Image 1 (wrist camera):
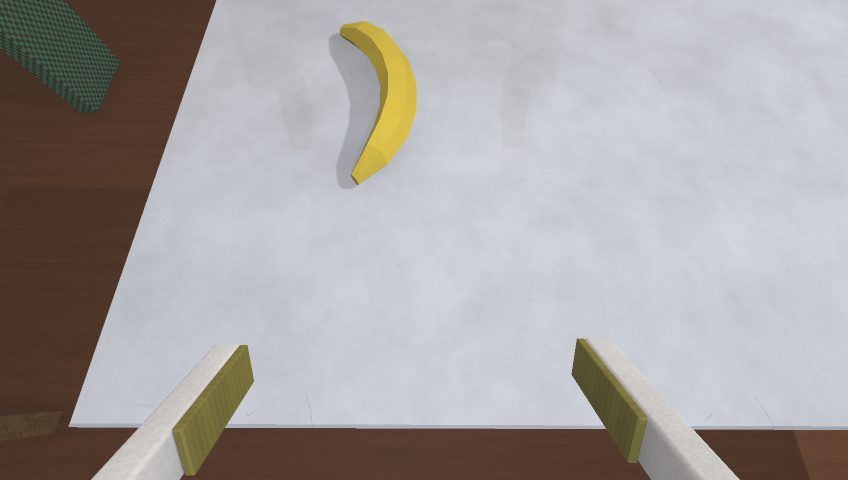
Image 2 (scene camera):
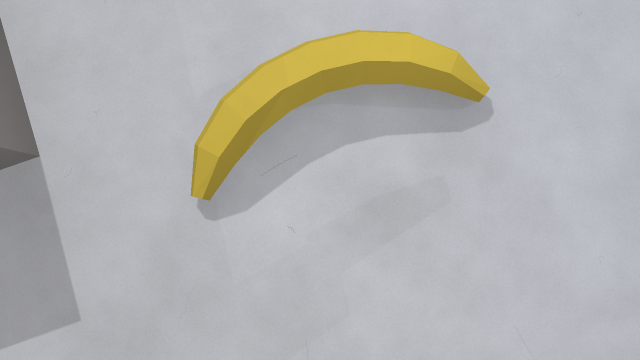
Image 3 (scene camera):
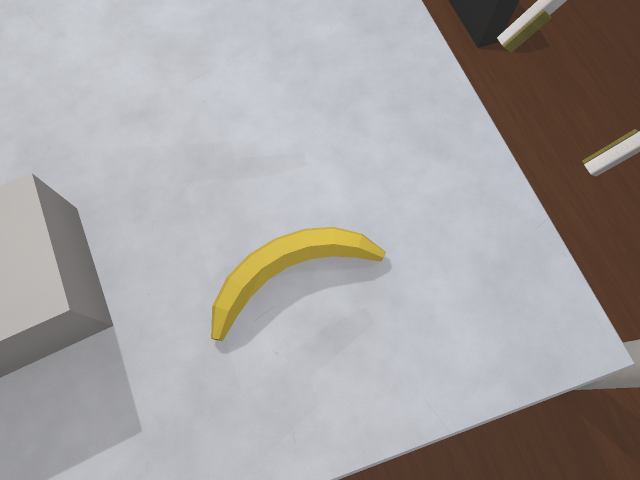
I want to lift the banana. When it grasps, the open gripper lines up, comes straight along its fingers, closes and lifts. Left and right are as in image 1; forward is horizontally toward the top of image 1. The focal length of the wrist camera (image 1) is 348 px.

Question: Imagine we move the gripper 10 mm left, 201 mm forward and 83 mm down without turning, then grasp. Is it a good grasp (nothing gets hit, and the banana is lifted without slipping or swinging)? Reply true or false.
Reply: true

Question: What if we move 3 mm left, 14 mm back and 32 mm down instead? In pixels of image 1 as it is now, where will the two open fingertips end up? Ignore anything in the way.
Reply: (272, 407) and (536, 401)

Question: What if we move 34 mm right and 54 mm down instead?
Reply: (378, 368) and (596, 364)

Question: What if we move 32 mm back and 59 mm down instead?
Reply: (297, 448) and (529, 442)
